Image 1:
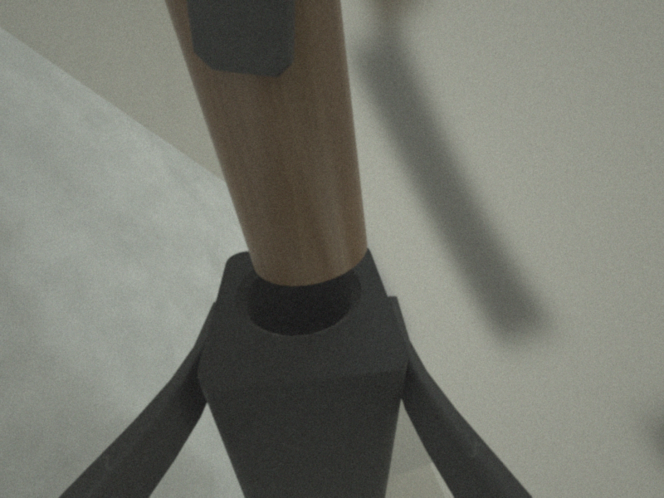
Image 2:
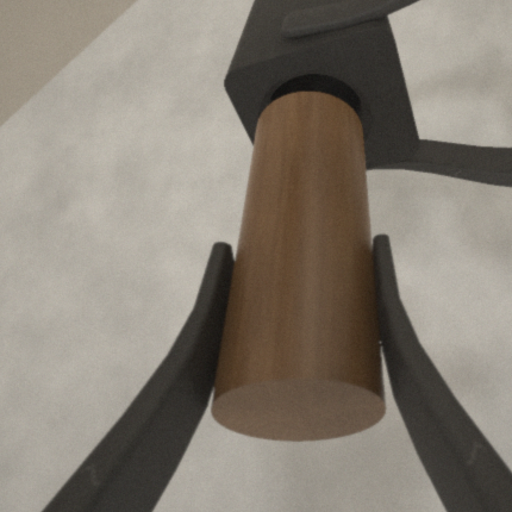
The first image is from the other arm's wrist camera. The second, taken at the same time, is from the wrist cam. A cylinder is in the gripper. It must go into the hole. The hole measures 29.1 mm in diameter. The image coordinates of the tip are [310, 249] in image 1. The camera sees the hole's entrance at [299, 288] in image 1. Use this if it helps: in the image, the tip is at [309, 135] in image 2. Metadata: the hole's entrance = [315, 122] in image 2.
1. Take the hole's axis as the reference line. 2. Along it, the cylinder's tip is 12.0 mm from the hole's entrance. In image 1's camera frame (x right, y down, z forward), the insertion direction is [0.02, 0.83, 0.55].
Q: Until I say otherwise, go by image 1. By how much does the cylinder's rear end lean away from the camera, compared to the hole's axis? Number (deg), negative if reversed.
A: 2
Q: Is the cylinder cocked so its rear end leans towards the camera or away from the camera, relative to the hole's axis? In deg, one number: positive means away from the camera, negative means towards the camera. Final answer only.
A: 2
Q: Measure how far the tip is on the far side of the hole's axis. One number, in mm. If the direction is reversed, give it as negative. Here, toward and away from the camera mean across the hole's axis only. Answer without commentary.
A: 0.1
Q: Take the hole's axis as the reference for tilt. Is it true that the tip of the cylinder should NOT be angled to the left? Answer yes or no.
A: no
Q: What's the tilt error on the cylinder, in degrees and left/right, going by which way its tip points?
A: 7° right
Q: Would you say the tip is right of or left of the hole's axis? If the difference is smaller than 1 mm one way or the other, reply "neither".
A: right
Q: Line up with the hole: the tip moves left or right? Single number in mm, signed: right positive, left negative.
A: -3.6
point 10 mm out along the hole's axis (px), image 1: [296, 257]
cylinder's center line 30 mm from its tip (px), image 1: [282, 123]
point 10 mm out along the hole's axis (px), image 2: [314, 141]
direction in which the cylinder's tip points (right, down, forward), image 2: [-0.03, -0.70, 0.72]
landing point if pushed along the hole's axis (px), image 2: [311, 112]
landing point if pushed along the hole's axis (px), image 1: [312, 287]
